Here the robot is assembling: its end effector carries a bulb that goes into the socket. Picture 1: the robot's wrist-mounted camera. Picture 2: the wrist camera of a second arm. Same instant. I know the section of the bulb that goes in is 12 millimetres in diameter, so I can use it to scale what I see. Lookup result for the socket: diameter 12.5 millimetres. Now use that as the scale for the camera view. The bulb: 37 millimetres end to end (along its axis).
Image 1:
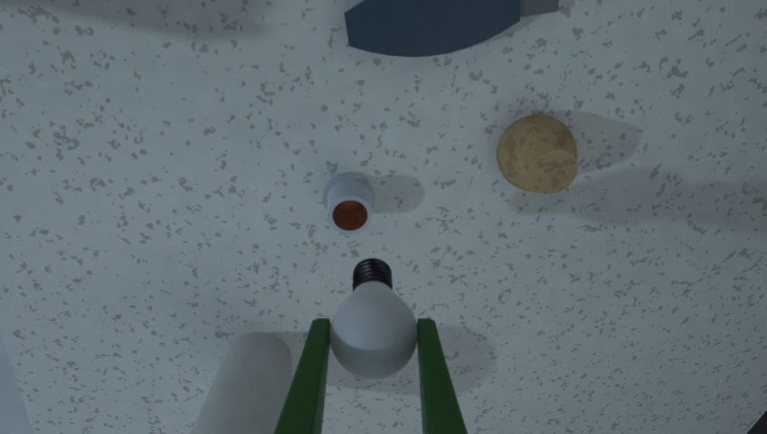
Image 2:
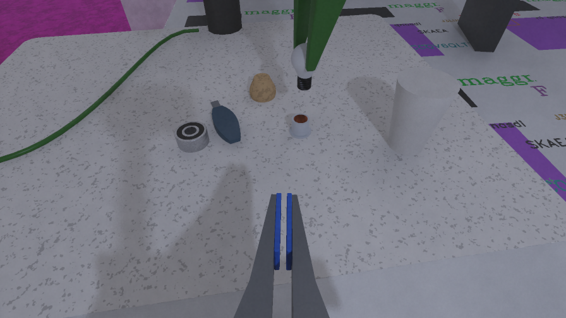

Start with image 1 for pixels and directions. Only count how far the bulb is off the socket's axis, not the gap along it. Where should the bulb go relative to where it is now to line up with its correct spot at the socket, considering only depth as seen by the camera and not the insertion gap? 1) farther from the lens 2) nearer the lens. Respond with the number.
2
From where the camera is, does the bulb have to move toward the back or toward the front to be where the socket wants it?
front
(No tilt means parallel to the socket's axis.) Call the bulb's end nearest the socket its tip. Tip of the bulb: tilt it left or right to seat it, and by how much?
Left by 3.2°
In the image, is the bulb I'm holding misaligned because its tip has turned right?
Yes
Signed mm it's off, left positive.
-5.5 mm
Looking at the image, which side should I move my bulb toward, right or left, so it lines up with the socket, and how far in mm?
Left, 5.5 mm
